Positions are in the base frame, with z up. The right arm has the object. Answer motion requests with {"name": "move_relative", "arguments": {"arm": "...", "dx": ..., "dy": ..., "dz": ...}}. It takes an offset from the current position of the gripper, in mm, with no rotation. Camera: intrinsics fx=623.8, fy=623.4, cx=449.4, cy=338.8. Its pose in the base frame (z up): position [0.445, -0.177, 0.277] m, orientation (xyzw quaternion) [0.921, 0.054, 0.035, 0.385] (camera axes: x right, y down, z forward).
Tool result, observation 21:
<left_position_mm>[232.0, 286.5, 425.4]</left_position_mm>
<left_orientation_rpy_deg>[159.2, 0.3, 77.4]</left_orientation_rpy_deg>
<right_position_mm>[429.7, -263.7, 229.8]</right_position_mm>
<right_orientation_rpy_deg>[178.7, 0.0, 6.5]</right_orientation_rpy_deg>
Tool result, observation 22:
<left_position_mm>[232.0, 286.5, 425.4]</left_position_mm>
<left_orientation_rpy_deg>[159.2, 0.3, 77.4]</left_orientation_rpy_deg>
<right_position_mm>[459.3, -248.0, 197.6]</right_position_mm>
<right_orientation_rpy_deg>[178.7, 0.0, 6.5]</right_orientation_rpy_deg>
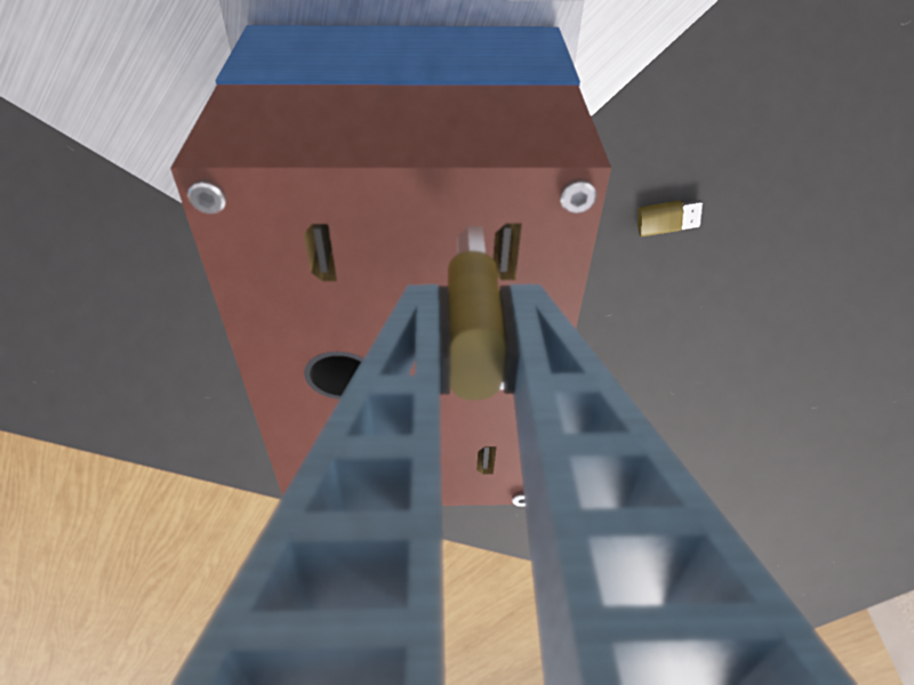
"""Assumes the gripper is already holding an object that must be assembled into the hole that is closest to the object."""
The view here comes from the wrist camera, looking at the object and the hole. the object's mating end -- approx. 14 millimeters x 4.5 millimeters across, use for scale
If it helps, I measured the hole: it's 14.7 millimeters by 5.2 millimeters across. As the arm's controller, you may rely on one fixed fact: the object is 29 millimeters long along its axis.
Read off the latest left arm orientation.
[159.2, 0.3, 77.4]
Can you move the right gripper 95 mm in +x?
{"name": "move_relative", "arguments": {"arm": "right", "dx": 95.0, "dy": 0.0, "dz": 0.0}}
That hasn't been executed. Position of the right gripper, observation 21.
[429.7, -263.7, 229.8]
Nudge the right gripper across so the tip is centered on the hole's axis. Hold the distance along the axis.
{"name": "move_relative", "arguments": {"arm": "right", "dx": 8.7, "dy": -4.1, "dz": 0.0}}
